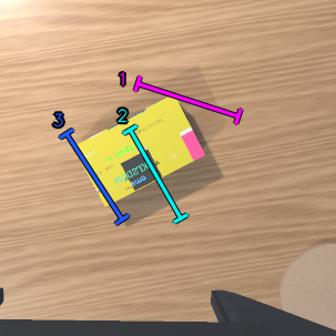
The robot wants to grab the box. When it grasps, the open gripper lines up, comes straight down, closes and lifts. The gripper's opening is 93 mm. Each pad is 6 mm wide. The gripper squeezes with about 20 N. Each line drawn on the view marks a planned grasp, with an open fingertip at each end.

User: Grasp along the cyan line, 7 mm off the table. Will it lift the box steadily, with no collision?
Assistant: No.
